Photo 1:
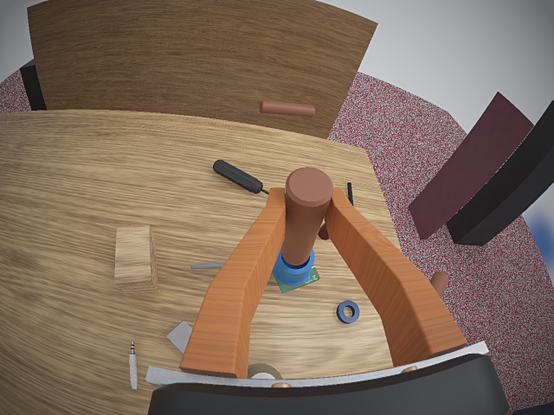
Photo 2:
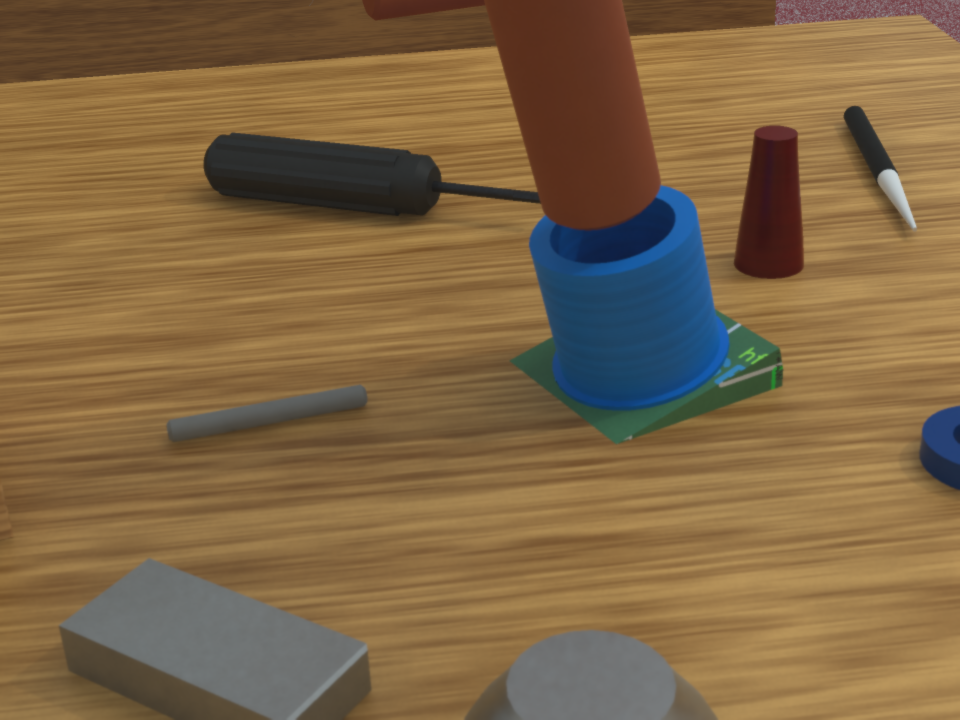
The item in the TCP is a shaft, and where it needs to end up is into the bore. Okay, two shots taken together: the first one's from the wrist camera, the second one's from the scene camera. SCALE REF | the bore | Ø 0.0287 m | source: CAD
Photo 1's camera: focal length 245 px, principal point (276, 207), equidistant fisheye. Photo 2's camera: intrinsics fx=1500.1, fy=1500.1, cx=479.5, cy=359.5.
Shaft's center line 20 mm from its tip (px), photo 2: (583, 122)

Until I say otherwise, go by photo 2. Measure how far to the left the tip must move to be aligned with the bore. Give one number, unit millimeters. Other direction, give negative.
-1

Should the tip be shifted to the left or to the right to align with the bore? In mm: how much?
1 mm right
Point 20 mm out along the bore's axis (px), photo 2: (594, 149)
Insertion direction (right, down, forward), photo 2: [0.24, 0.79, 0.56]
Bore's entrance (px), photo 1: (295, 255)
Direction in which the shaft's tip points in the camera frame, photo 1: [0.00, 0.49, 0.87]
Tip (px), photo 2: (602, 199)

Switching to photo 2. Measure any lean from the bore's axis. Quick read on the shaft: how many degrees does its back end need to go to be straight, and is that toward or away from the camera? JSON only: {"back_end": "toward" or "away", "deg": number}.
{"back_end": "away", "deg": 4}

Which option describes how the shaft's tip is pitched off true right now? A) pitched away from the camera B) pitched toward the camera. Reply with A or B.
A
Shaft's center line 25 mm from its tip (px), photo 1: (297, 243)
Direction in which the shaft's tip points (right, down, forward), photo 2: [0.25, 0.75, 0.61]

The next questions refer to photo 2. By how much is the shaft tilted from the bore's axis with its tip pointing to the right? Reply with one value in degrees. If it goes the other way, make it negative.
1

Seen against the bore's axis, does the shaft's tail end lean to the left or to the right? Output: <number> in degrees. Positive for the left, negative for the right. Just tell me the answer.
1
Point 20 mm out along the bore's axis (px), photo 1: (297, 247)
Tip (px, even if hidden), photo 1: (295, 252)
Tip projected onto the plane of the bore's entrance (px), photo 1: (295, 255)
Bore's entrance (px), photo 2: (612, 227)
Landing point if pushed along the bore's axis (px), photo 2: (609, 228)
